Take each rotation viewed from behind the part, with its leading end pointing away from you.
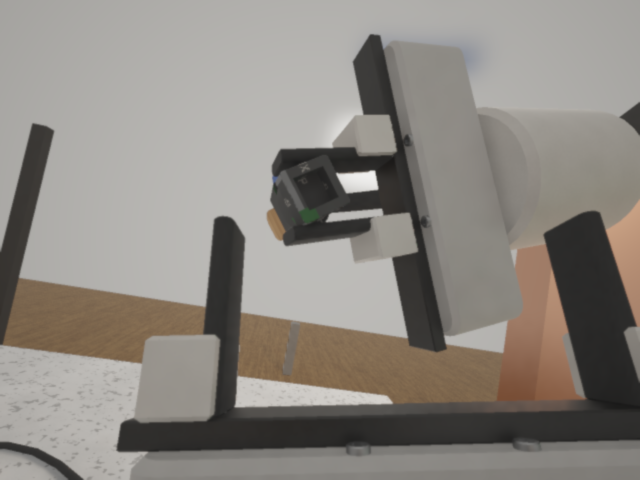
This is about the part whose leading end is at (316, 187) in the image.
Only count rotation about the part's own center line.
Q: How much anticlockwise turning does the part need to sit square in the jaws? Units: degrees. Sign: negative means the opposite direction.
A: 18

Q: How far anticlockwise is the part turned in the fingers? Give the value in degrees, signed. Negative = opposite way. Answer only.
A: -18
